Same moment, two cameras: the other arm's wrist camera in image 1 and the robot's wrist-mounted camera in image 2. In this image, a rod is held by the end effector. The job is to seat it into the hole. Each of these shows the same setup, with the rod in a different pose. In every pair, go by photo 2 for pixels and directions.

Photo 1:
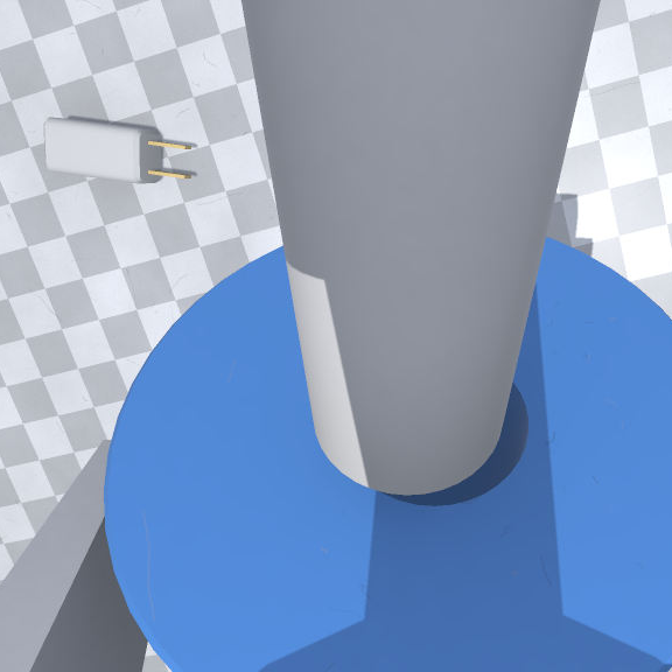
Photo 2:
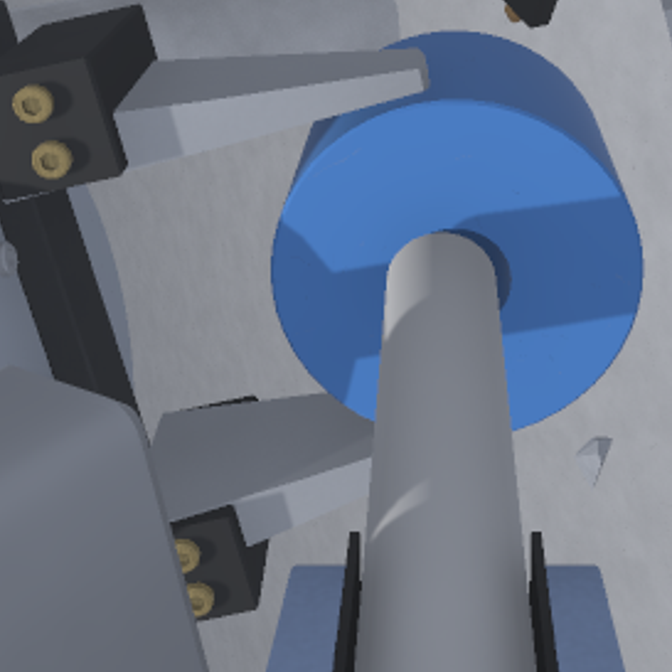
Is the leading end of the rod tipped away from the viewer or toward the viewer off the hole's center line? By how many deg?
toward, 2°

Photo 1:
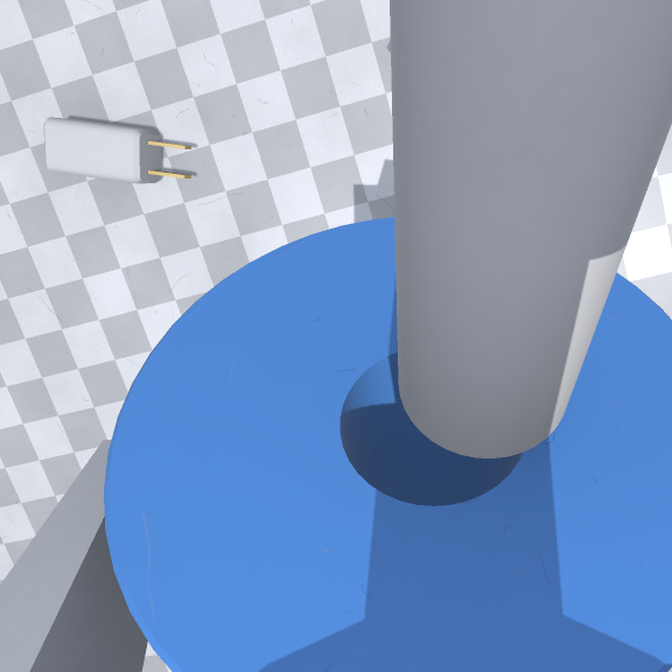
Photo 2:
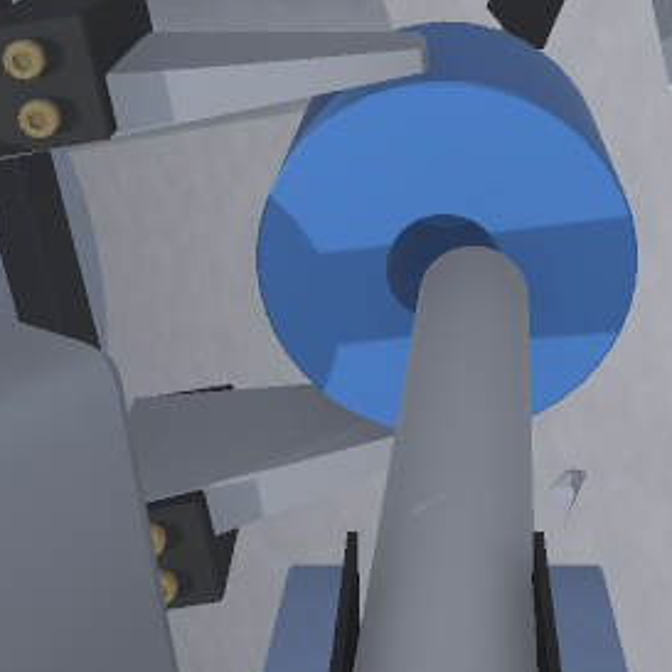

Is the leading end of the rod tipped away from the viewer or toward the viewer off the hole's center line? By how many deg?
toward, 2°

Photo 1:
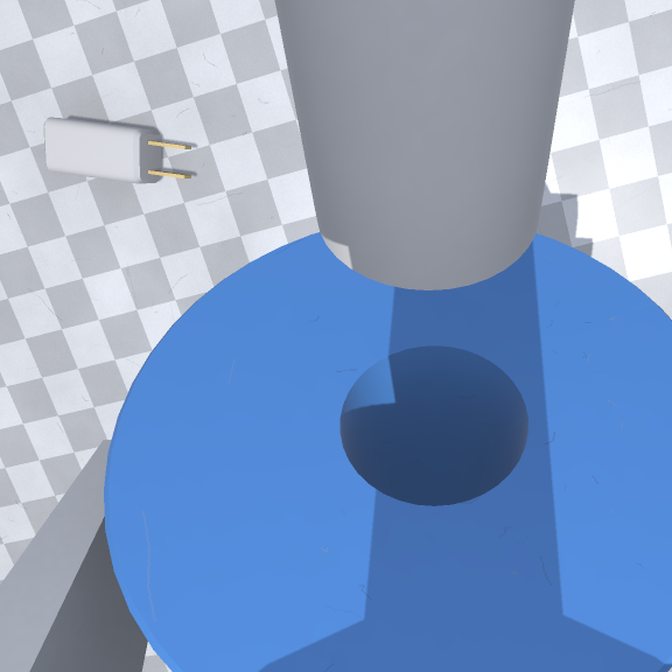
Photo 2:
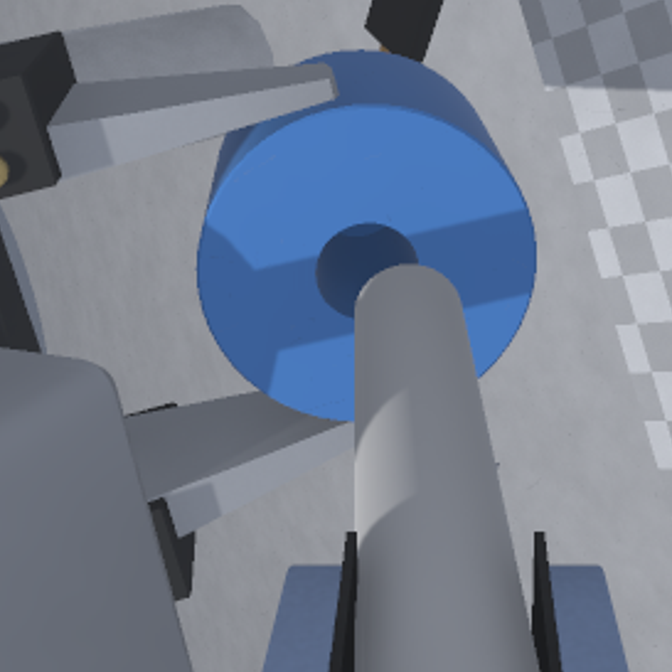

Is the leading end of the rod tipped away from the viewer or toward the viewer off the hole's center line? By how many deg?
0°

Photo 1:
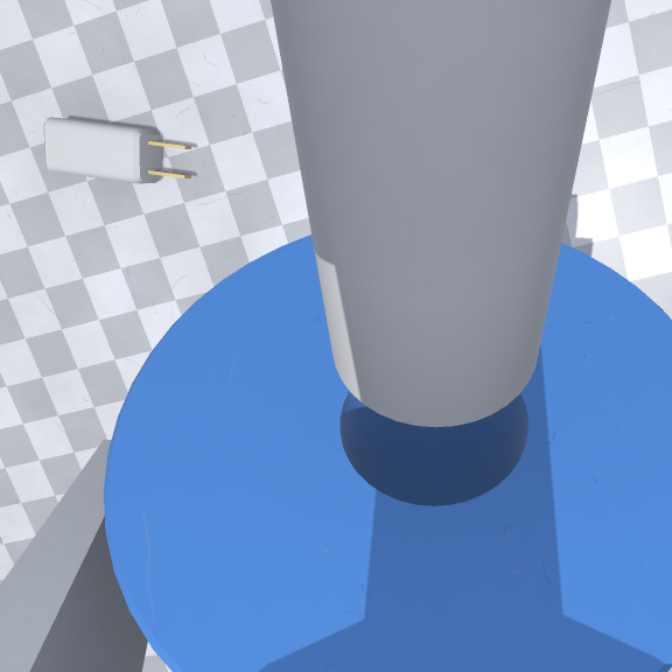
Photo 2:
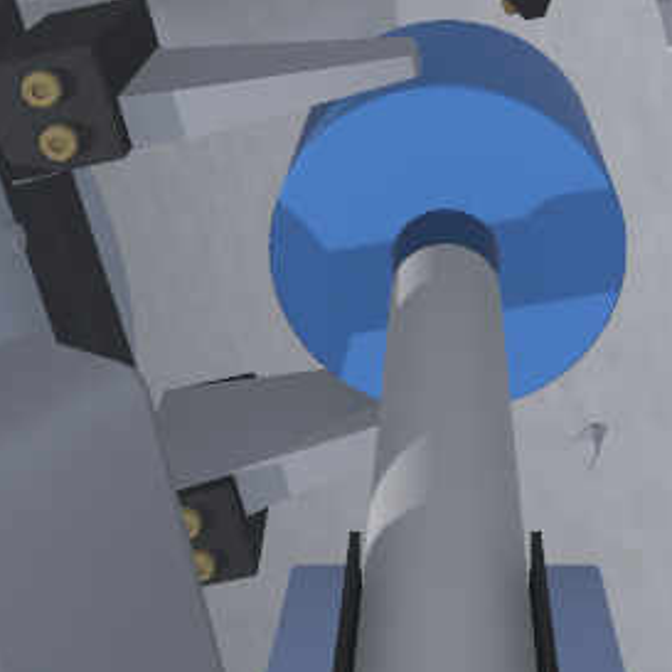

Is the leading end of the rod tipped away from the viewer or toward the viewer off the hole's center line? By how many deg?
0°

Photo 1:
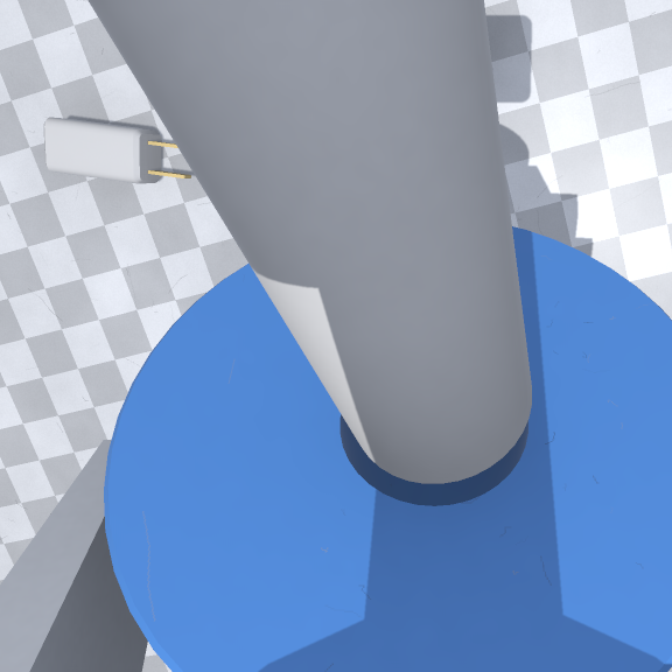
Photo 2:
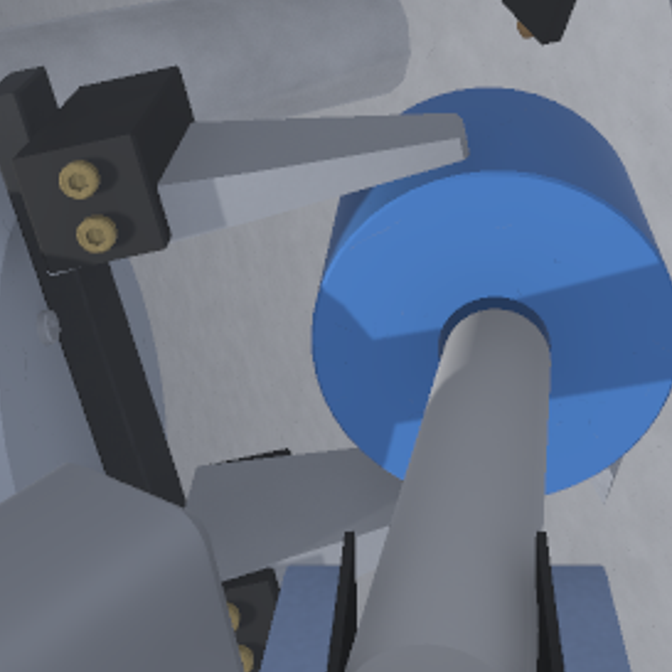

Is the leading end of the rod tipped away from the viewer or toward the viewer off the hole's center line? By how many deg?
away, 10°

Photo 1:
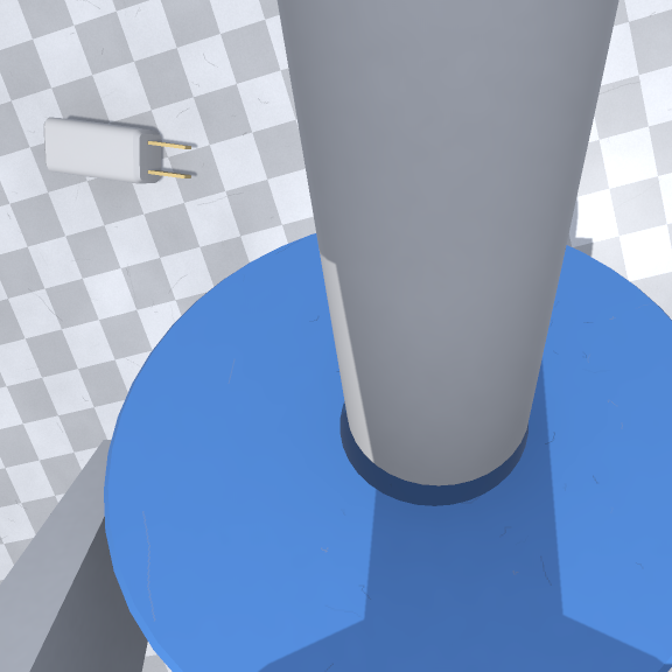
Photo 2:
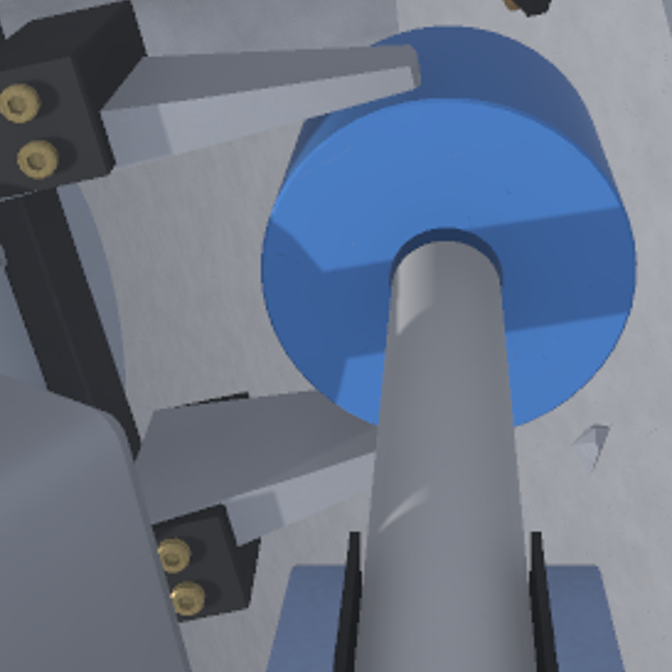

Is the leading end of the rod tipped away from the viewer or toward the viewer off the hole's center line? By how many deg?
0°
